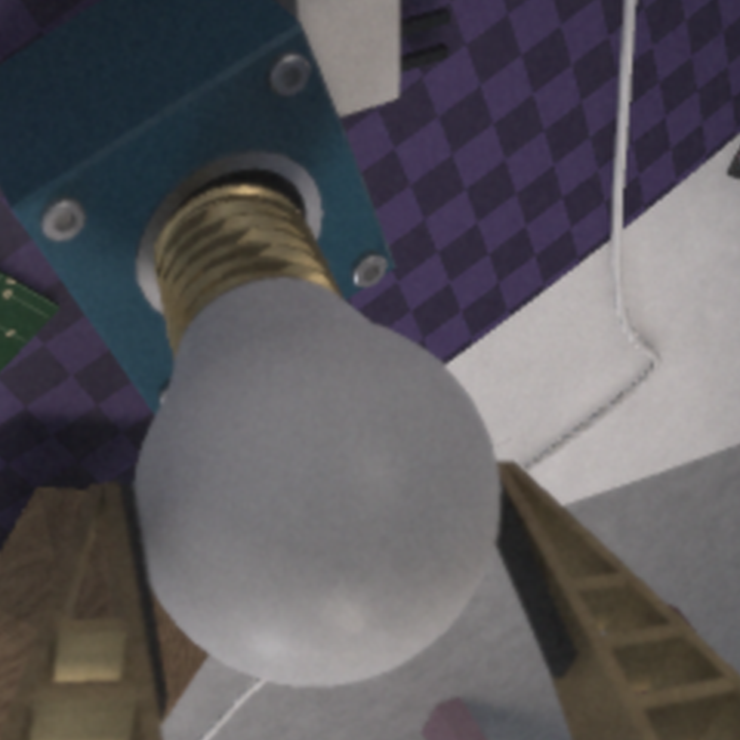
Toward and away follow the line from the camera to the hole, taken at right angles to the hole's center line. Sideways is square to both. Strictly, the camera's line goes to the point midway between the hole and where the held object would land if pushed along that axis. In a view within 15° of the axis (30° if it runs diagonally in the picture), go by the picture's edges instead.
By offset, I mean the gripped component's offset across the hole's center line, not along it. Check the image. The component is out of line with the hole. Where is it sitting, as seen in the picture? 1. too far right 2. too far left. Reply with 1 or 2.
2
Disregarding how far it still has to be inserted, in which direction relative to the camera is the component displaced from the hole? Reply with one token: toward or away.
toward
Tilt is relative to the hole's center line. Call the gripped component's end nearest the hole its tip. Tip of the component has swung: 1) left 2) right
2
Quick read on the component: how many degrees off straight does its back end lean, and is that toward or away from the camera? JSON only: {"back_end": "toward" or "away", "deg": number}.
{"back_end": "toward", "deg": 10}
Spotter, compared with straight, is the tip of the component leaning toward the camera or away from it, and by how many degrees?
Away from the camera, 10°
